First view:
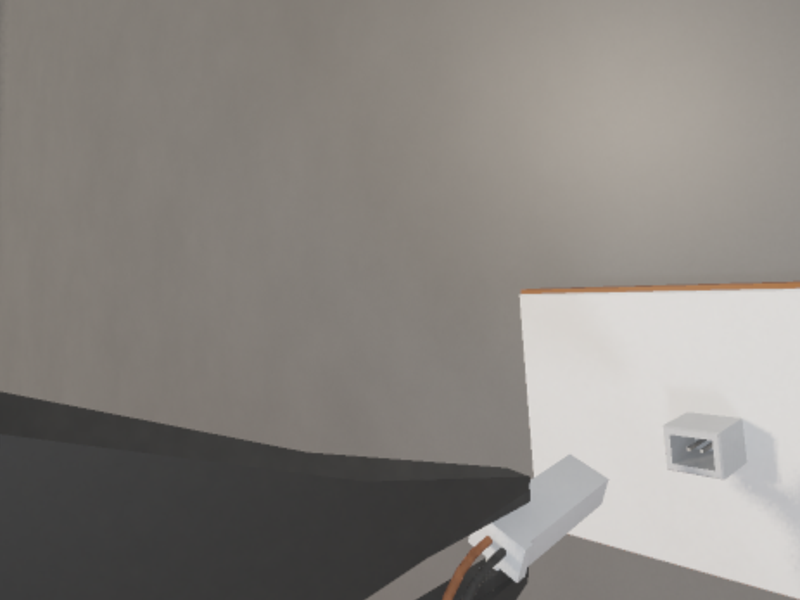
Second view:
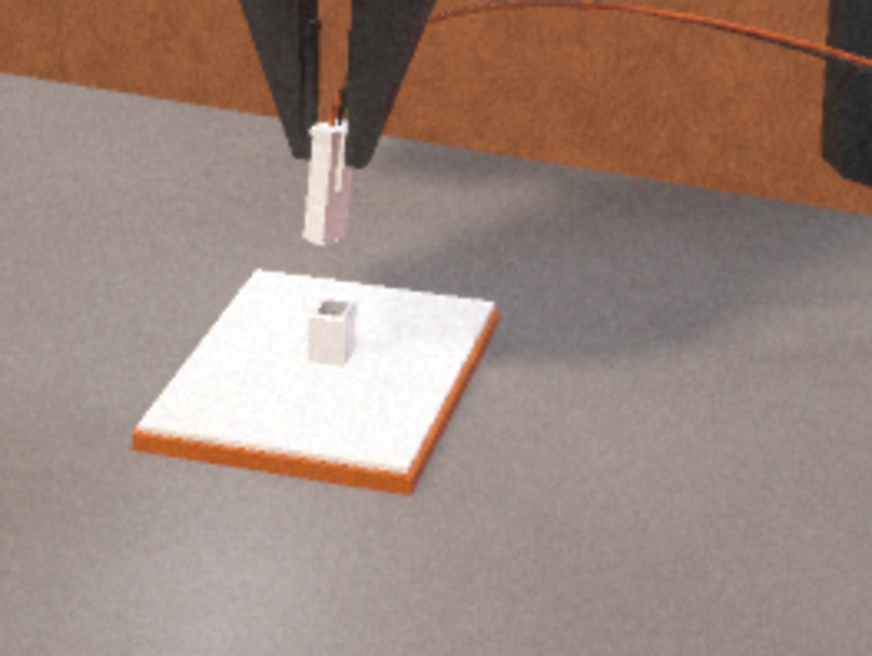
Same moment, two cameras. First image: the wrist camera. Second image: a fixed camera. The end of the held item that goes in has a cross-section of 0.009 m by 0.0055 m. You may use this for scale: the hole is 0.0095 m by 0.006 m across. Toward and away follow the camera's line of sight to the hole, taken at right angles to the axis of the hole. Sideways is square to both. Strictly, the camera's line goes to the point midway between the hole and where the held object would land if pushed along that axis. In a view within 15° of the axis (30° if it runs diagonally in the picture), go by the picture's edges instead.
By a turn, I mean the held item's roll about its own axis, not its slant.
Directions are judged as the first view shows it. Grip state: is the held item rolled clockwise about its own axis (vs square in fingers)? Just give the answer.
yes

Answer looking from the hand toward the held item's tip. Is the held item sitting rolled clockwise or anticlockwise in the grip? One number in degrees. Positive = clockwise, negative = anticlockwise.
16.7

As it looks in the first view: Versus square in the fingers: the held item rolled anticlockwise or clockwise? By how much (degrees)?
16.7° clockwise

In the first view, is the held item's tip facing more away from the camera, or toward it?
away

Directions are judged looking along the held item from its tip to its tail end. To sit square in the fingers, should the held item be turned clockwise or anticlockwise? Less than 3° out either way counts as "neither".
clockwise
